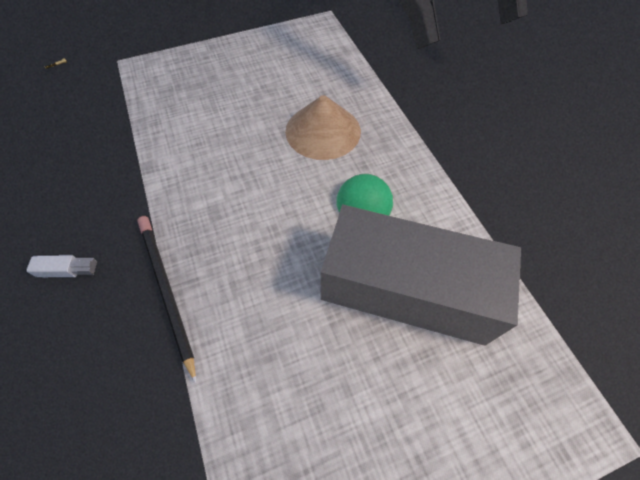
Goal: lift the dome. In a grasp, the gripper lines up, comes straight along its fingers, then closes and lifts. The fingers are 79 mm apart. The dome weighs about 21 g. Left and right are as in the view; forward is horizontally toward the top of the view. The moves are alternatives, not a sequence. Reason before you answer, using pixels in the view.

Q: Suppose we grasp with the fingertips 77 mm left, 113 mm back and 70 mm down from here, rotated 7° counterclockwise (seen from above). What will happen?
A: Open fingertips: (346, 203) and (418, 167)
Their height above the table: 8 mm
Way in: a finger hits the dome at (340, 193).
Answer: A finger hits the dome on the way in.

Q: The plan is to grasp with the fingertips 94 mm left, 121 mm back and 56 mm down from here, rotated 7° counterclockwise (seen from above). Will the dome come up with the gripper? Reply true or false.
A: Open fingertips: (326, 201) and (404, 164)
Their height above the table: 22 mm
Way in: clear.
The fingers overlap it by 6 mm from their tips.
They meet a corner or a slope.
That's too steep for friction to hold.
Answer: false
